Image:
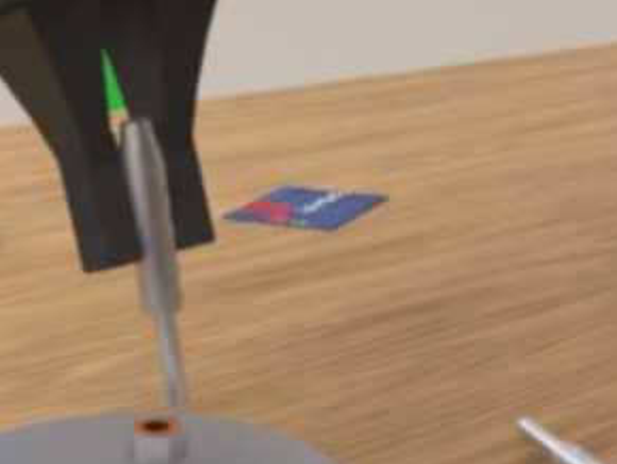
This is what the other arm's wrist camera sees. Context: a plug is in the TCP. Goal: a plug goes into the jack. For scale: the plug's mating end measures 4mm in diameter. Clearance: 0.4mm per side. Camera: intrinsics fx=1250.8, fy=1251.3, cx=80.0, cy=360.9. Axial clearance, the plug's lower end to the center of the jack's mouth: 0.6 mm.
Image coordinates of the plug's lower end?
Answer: [178, 403]
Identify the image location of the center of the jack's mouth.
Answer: [156, 426]
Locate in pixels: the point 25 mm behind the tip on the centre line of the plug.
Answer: [157, 269]
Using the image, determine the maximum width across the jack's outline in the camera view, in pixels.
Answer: 28
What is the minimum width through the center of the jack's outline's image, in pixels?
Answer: 11
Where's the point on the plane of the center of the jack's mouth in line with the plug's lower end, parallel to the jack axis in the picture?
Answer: [178, 406]
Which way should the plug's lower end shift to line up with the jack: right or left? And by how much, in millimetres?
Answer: 3.9 mm left
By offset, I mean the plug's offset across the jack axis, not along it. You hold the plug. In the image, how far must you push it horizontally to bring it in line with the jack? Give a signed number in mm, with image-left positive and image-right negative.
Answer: +3.9 mm
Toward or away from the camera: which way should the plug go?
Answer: Toward the camera
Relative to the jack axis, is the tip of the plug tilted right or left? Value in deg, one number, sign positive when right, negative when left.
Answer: 7.6
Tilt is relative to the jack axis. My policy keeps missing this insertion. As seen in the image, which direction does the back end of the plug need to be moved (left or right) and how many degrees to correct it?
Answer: Right, 7.6 degrees
